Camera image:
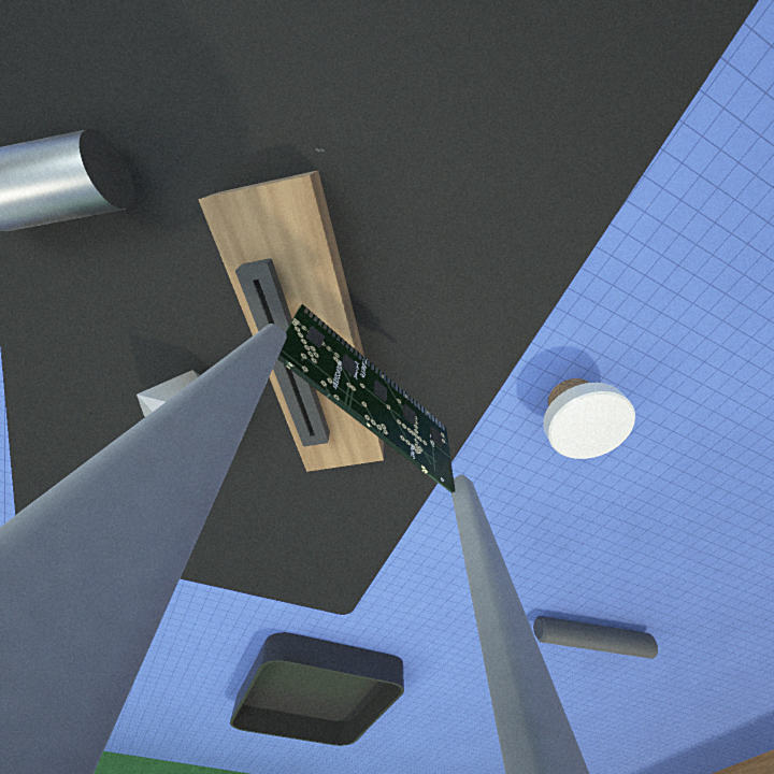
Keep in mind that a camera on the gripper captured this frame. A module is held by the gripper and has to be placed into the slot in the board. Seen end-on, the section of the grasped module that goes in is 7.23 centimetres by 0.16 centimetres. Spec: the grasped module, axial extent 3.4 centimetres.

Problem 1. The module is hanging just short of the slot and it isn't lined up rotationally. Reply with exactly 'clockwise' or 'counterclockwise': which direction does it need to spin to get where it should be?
clockwise

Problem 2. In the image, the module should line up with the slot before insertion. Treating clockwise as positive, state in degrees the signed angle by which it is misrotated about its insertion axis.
-34°

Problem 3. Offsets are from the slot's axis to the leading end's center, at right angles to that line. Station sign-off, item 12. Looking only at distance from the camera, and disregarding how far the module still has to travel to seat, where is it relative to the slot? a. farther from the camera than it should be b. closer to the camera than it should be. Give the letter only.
b

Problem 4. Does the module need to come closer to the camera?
No.

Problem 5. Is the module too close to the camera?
Yes.

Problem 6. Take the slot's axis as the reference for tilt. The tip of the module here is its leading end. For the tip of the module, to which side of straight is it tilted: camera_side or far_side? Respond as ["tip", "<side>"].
["tip", "camera_side"]

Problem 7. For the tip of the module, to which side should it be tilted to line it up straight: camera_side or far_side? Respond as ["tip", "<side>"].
["tip", "far_side"]

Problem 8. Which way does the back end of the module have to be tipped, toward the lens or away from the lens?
Toward the lens

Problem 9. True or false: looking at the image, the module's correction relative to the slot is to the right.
False

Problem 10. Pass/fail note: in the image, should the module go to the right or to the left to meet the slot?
To the left
